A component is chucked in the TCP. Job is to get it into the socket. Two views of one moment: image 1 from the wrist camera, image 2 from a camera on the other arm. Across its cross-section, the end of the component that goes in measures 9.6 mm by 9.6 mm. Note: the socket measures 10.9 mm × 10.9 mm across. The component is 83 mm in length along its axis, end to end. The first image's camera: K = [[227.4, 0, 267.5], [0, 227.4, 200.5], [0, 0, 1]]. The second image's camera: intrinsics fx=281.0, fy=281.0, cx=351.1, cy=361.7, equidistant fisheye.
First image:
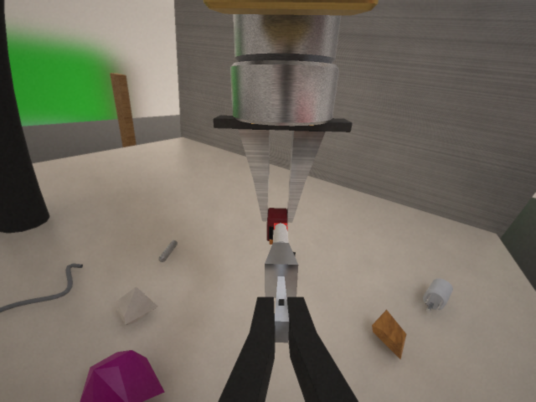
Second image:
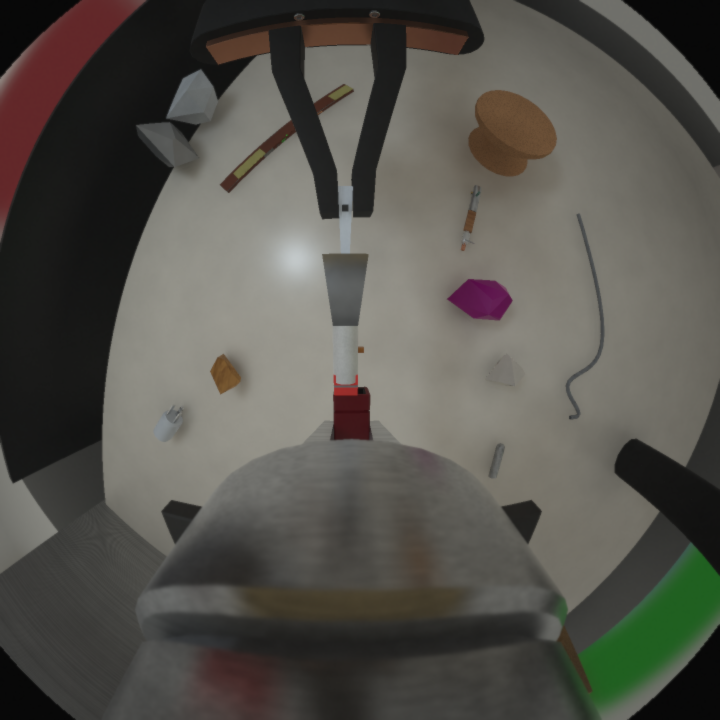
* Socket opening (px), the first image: (277, 233)
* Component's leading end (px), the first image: (280, 228)
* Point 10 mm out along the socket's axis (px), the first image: (276, 241)
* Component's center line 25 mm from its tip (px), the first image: (280, 248)
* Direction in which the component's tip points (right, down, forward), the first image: [0.05, -0.38, 0.93]
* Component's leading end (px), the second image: (345, 391)
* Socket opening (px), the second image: (351, 390)
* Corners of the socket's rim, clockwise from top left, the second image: (339, 387), (363, 387), (364, 393), (338, 393)
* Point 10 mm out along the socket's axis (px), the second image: (351, 367)
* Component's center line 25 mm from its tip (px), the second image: (345, 332)
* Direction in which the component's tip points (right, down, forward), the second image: [0.00, 0.97, 0.25]
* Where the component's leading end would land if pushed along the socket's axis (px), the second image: (345, 393)
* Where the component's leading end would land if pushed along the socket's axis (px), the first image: (280, 228)
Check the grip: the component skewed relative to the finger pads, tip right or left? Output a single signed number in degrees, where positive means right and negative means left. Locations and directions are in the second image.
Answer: -3
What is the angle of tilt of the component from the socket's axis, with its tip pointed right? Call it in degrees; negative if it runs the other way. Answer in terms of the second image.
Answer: 0
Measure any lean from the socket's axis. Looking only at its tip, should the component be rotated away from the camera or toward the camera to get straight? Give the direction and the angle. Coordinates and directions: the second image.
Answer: Toward the camera, 7°
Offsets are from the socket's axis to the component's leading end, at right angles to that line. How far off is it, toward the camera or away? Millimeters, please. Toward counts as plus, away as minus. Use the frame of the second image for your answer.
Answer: +5 mm
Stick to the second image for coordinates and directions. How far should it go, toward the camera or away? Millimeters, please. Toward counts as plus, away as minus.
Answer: -5 mm
